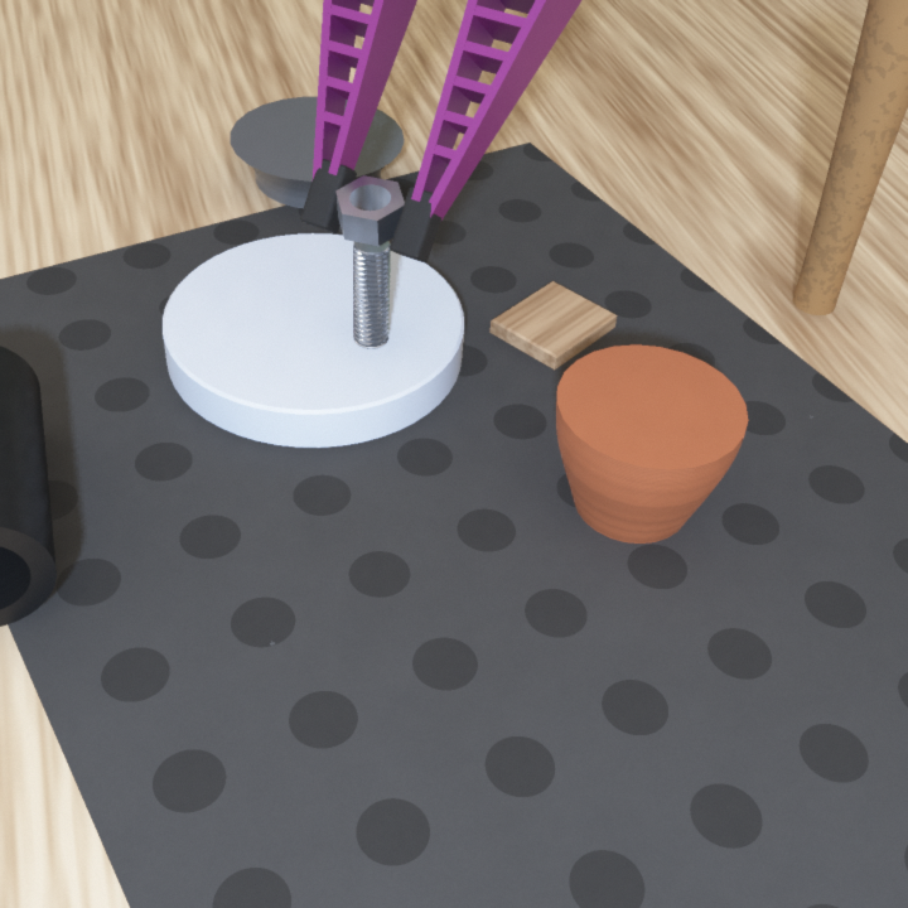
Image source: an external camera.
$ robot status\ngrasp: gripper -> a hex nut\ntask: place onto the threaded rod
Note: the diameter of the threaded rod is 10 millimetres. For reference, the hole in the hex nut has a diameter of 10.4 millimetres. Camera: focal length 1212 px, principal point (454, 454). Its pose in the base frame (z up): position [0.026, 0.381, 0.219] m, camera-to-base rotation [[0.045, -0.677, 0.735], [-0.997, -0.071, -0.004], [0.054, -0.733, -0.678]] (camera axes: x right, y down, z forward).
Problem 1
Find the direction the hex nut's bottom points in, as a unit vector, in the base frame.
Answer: [0.13, -0.05, -0.99]
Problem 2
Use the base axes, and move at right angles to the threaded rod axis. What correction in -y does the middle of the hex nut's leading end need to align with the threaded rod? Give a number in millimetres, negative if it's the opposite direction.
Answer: 0
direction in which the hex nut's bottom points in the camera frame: [0.00, 0.64, 0.77]
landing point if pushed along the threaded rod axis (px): (371, 243)
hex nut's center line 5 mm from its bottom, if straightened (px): (372, 207)
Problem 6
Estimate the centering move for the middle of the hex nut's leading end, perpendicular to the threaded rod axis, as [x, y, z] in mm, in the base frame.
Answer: [-0.1, -0.1, 0.0]
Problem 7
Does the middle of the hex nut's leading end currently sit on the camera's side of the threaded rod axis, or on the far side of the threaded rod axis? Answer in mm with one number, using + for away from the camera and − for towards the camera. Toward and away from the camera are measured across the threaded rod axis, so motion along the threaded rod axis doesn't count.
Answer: 0
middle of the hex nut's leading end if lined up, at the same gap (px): (372, 224)
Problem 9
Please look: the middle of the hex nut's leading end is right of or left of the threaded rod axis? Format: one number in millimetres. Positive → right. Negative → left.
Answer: 0
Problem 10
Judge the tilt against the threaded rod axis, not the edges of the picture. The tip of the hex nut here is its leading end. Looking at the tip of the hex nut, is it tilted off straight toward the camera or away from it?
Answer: Away
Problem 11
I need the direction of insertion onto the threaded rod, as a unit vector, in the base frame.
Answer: [0.00, 0.00, -1.00]
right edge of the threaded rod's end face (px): (390, 243)
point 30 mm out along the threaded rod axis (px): (372, 138)
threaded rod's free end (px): (371, 243)
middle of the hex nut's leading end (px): (371, 224)
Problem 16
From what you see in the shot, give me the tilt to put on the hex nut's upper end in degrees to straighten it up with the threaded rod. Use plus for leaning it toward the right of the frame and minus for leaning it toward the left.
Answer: 3°
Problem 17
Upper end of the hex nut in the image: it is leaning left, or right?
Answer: left
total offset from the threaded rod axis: 0 mm
